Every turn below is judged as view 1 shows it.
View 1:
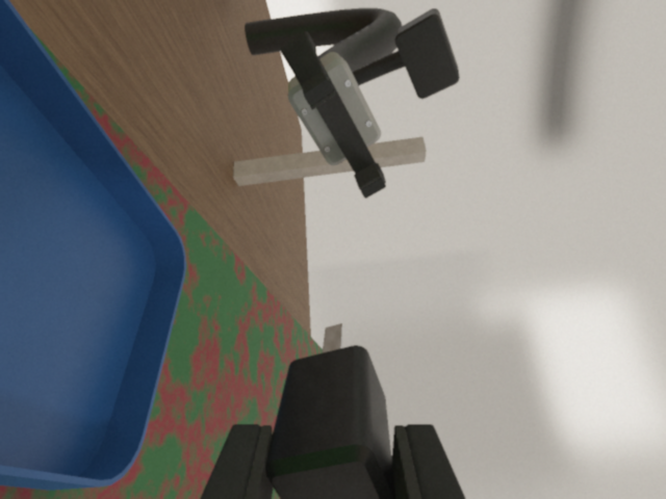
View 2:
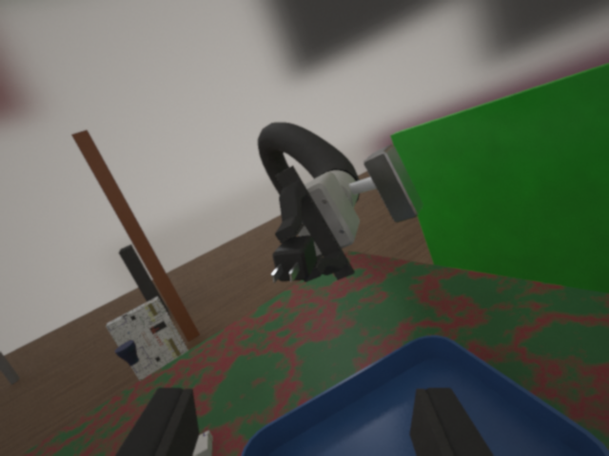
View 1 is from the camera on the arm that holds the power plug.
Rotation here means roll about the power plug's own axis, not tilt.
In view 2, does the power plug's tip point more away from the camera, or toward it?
Toward
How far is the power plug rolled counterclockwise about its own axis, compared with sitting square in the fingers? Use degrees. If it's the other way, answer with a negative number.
19
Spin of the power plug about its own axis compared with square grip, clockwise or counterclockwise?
Counterclockwise
